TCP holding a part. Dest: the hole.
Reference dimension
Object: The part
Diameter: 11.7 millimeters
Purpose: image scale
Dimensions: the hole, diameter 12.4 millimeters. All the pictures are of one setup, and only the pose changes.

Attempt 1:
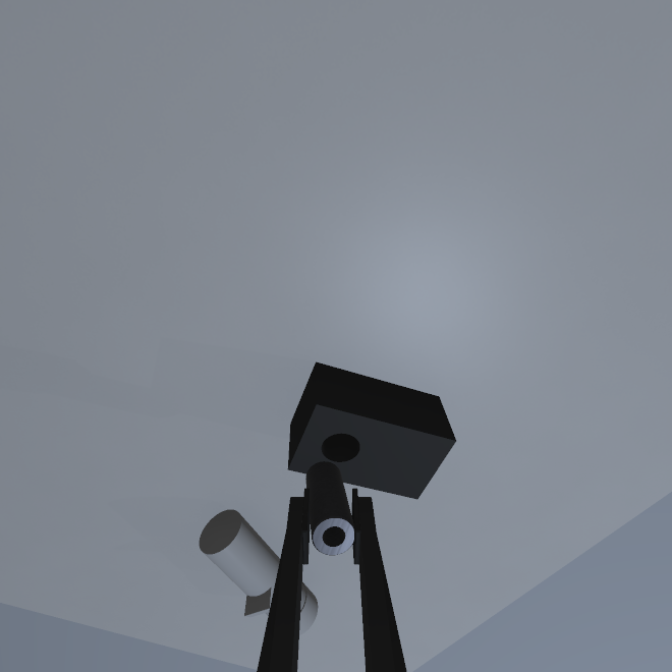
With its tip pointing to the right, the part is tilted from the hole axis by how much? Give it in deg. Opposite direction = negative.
-5
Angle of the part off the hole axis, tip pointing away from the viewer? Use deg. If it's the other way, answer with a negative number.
18
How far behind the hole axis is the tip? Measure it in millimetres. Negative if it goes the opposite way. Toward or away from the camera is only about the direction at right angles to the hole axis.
11
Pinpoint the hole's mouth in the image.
(340, 448)

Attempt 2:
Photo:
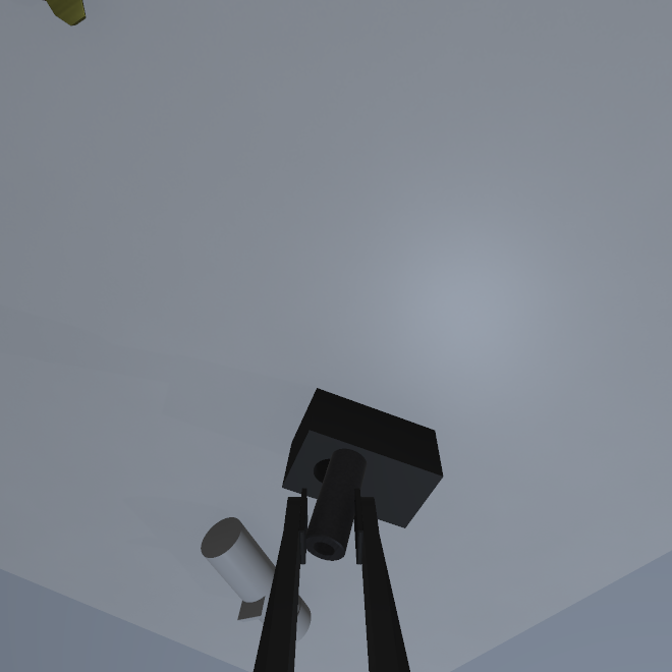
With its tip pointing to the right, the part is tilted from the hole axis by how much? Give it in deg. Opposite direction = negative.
10
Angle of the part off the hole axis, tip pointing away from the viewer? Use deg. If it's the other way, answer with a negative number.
-7
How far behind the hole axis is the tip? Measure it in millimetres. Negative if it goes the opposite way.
-9
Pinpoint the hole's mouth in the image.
(331, 472)

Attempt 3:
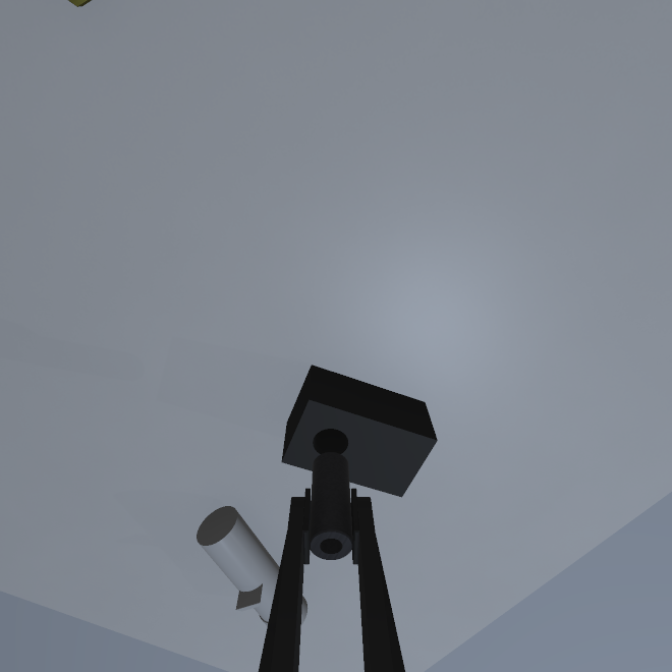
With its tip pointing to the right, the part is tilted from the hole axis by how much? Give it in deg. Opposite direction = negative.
0
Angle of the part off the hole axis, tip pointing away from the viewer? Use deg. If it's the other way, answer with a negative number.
0
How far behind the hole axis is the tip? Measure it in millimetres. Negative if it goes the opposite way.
0
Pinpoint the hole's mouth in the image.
(330, 443)

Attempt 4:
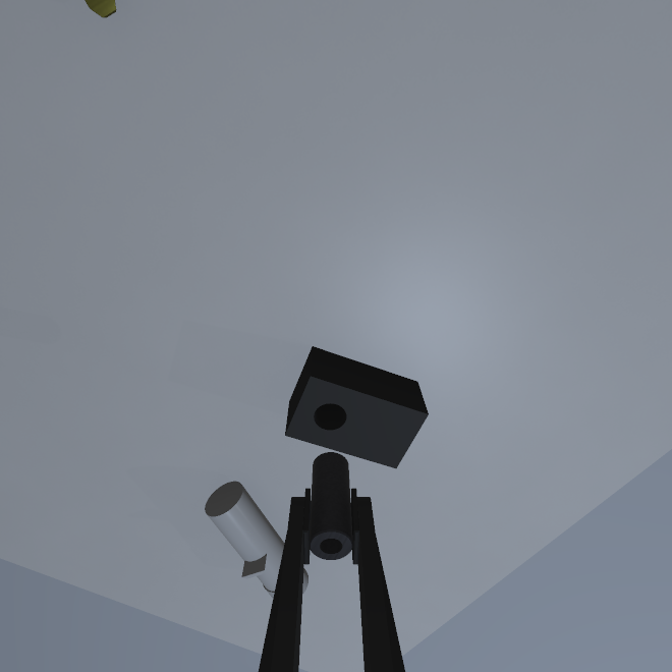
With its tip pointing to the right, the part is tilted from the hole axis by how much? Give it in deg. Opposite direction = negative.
0
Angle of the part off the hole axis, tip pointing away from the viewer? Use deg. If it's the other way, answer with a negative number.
0
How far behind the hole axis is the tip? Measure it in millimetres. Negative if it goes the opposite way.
0
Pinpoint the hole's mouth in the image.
(330, 417)

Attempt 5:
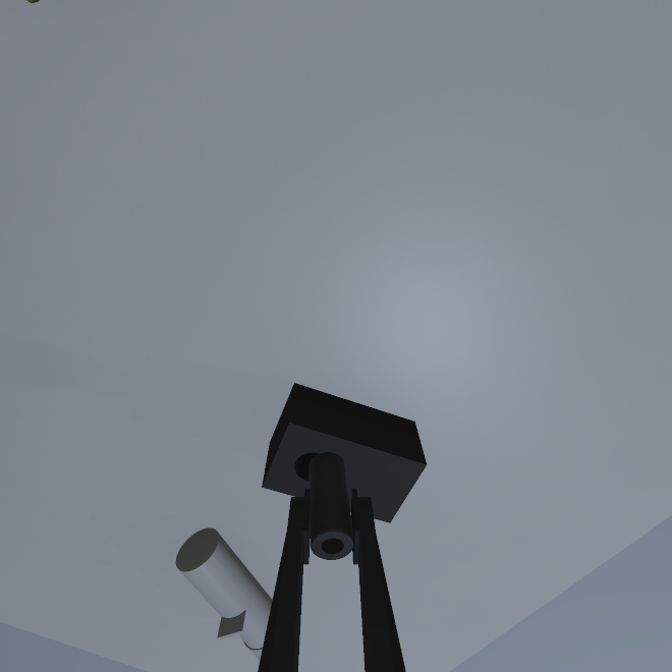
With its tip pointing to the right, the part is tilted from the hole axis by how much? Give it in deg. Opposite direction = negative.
-3
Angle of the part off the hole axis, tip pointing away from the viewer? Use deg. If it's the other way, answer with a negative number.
0
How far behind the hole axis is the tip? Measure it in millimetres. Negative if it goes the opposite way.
-1
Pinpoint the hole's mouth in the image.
(313, 467)

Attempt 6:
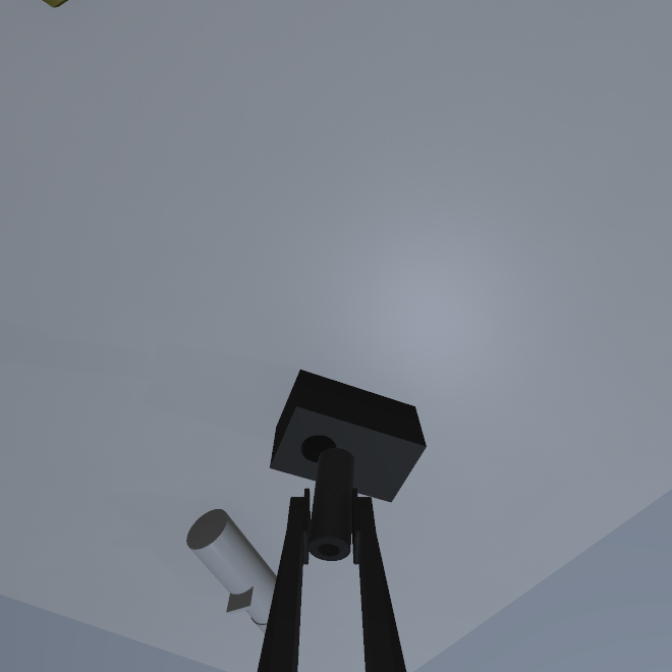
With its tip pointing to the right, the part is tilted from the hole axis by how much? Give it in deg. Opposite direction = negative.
5
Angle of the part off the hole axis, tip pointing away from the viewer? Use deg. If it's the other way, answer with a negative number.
-8
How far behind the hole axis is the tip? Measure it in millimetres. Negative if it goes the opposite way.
-4
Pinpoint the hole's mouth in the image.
(318, 449)

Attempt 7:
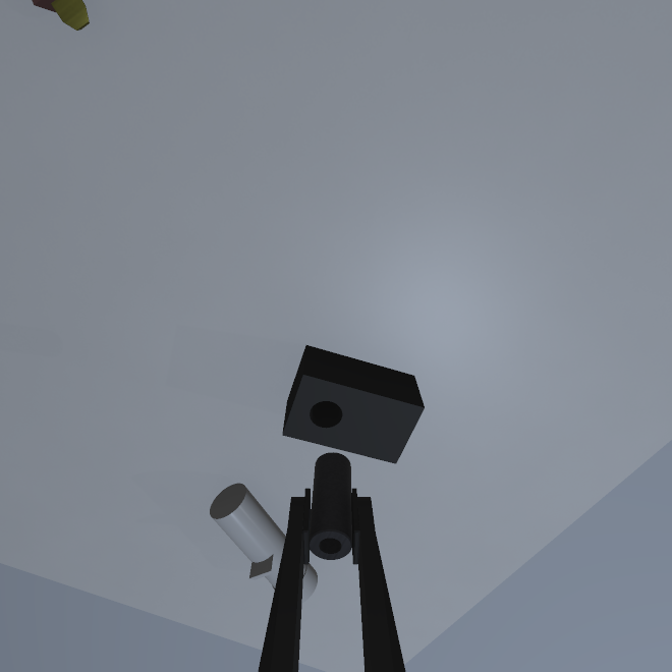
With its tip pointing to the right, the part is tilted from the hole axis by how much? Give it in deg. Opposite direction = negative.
2
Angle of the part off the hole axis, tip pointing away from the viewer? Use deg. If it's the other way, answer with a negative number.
0
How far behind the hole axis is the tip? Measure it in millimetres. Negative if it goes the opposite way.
1
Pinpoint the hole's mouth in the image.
(326, 414)

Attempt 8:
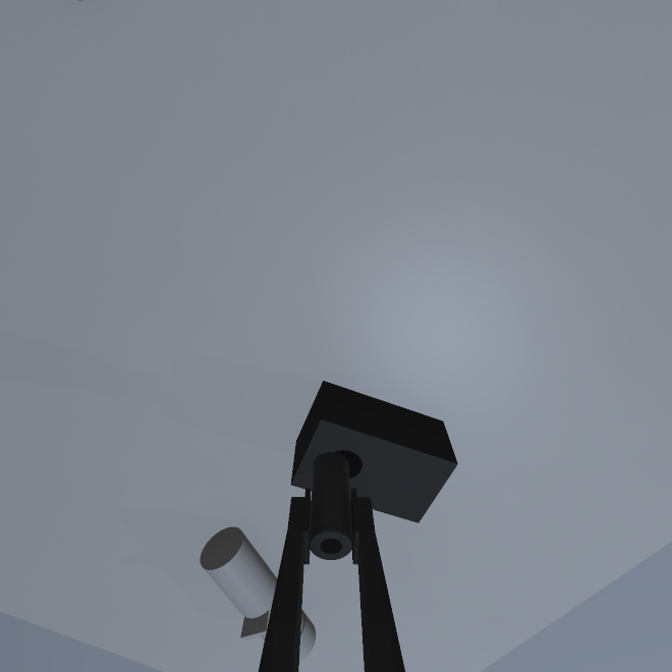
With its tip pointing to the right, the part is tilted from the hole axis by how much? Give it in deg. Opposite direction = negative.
-1
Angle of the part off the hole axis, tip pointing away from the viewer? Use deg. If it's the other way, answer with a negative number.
-1
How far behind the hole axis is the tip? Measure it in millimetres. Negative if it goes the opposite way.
0
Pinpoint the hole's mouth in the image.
(343, 465)
